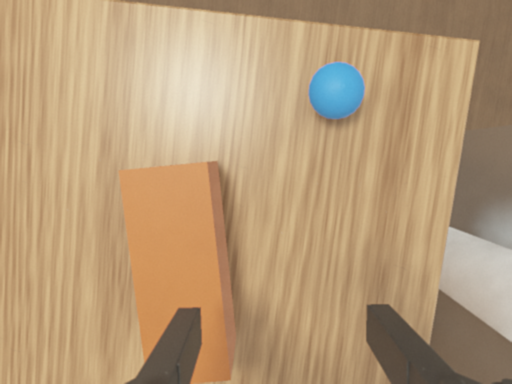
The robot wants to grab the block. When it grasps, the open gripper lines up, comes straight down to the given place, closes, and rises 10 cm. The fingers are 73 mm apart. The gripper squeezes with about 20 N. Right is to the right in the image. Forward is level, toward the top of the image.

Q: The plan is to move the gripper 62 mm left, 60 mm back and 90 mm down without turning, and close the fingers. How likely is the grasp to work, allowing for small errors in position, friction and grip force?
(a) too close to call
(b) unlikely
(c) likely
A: c
